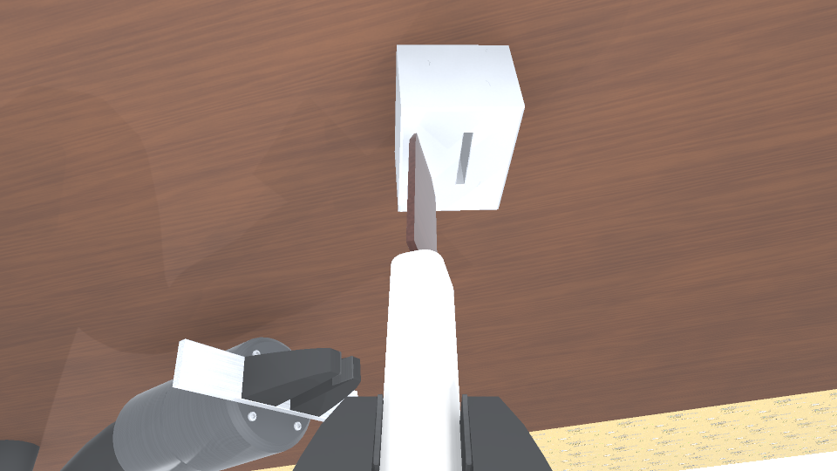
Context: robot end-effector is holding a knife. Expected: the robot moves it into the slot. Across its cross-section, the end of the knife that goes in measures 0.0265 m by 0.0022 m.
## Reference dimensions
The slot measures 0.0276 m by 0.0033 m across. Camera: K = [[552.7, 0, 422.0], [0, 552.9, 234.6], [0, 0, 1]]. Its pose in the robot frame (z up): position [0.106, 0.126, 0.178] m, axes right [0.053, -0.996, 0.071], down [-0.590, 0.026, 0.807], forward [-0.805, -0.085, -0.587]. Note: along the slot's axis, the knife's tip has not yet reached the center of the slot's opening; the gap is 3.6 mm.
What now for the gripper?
Tilt the knife's tail end 3° right and 11° to the far side, pivoting on its tip. Twist it 18° clockwise, as seen from its tail end. Move the knife 1.5 cm right and 0.9 cm to the far side. Then guide it straight in.

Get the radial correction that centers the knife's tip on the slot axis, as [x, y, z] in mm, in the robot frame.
[-6.0, -16.0, 0.0]

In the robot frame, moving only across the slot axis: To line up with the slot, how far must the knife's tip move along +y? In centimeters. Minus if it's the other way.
-1.6

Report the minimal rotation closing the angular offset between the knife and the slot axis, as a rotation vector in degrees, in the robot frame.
[5, -10, 0]

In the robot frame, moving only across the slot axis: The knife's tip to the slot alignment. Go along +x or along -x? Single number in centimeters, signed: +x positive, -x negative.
-0.6

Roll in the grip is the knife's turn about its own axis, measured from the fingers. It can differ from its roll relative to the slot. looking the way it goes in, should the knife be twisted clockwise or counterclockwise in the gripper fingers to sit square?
clockwise

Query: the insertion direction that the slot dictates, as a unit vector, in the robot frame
[0.00, 0.00, -1.00]

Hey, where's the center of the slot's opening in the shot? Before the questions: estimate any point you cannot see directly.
[464, 160]

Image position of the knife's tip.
[422, 156]

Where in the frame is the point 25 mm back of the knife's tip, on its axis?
[423, 201]

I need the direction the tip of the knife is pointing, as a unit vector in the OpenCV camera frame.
[0.00, -0.69, 0.73]

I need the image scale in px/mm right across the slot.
2.7

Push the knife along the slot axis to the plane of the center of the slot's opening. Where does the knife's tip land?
[422, 149]

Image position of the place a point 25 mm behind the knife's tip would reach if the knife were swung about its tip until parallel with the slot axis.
[428, 211]
